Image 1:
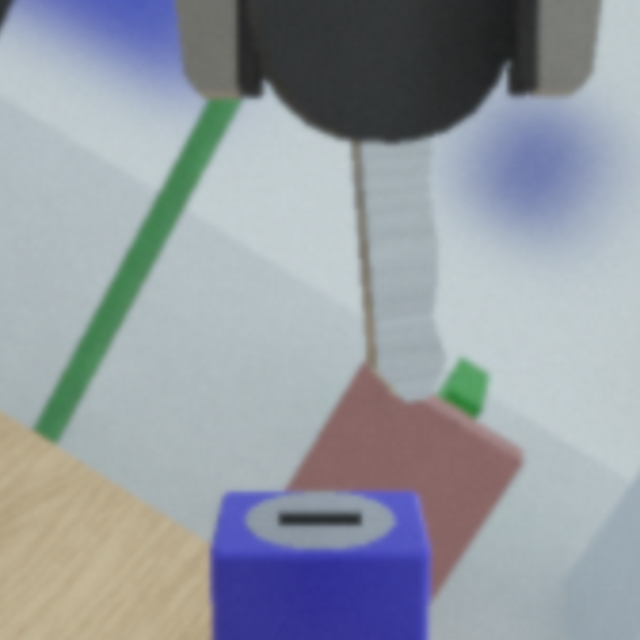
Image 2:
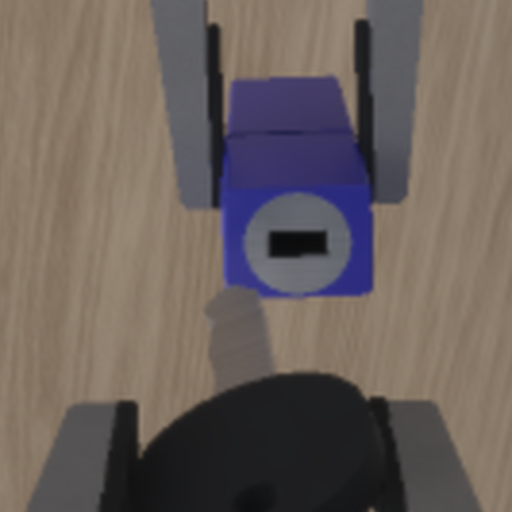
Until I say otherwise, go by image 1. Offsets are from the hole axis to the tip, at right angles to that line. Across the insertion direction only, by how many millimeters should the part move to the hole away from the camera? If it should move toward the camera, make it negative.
-2.4 mm
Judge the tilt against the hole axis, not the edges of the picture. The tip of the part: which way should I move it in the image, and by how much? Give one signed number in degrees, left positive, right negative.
4.8°
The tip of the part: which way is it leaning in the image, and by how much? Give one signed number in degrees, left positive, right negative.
-4.8°
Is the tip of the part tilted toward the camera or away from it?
toward
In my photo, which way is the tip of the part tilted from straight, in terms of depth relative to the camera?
Toward the camera
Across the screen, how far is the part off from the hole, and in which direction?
7.5 mm to the right
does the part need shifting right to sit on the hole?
no
